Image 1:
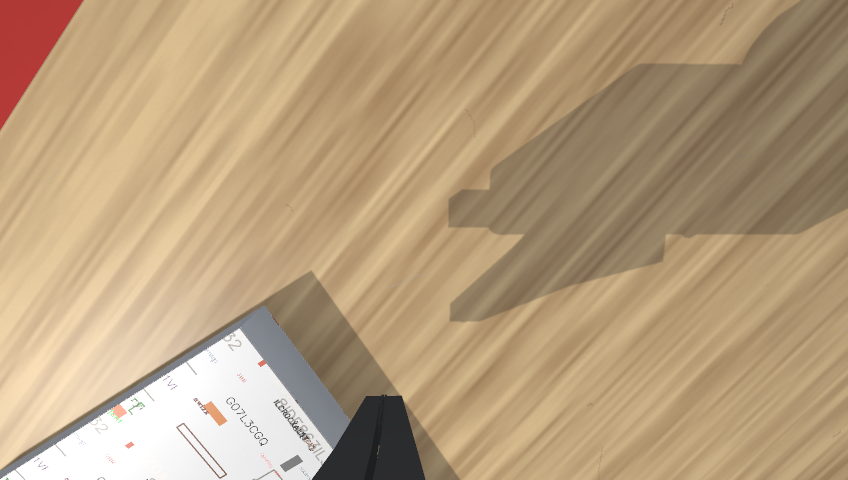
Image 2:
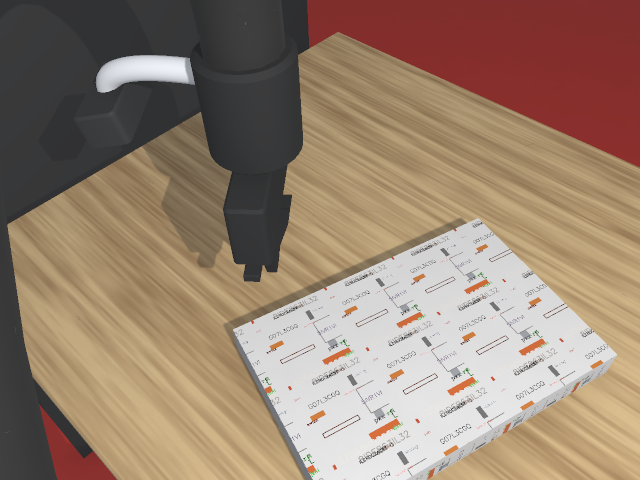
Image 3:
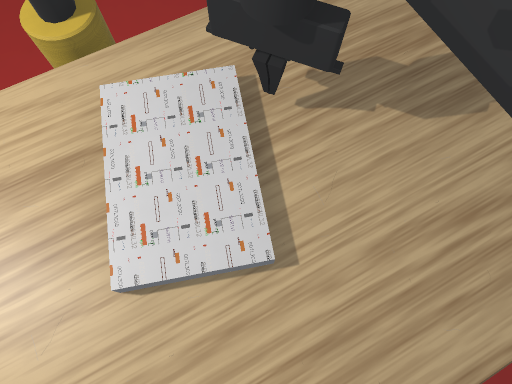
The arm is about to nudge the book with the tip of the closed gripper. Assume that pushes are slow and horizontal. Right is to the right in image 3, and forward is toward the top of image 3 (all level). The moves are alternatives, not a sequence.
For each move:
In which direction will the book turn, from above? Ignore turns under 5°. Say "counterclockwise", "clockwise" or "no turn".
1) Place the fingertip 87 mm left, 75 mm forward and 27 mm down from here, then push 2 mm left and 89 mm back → no turn
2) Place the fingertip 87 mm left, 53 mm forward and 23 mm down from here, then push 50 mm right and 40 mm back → clockwise
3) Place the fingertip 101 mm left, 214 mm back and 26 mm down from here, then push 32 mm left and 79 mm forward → clockwise
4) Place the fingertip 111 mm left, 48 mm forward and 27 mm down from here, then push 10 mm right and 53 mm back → no turn
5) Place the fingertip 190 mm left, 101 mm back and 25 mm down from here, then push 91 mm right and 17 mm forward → no turn
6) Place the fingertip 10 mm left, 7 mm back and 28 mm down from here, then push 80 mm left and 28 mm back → counterclockwise
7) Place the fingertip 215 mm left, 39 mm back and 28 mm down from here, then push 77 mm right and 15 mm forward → clockwise
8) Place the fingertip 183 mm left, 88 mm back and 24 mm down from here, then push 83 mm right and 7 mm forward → no turn
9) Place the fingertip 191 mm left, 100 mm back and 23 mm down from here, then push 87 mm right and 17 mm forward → no turn
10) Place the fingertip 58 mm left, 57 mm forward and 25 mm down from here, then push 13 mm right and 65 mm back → clockwise
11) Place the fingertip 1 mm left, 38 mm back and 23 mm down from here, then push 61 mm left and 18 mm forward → counterclockwise
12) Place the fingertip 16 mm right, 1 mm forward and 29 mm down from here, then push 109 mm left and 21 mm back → counterclockwise
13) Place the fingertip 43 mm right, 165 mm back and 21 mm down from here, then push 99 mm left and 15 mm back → clockwise
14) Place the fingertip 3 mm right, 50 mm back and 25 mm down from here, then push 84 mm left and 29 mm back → no turn
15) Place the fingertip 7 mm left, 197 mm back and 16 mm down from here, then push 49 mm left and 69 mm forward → no turn
